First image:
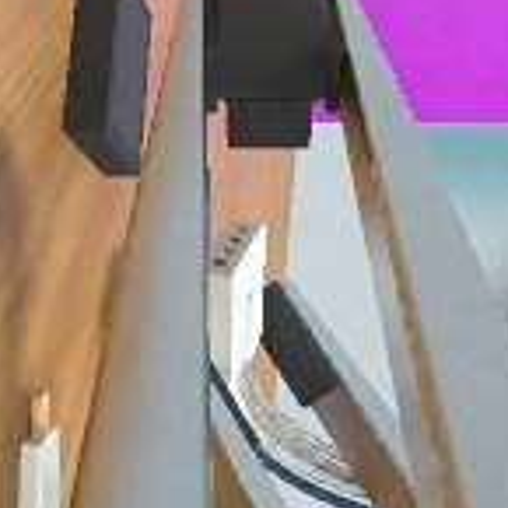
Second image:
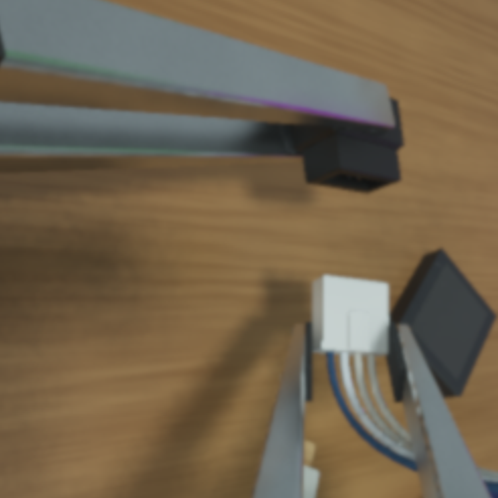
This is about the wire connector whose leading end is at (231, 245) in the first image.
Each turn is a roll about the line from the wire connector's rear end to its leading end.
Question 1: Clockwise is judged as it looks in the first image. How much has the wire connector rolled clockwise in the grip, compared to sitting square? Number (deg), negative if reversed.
-25.2
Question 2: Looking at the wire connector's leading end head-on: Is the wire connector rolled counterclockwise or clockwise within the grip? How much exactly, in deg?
25.2 deg counterclockwise
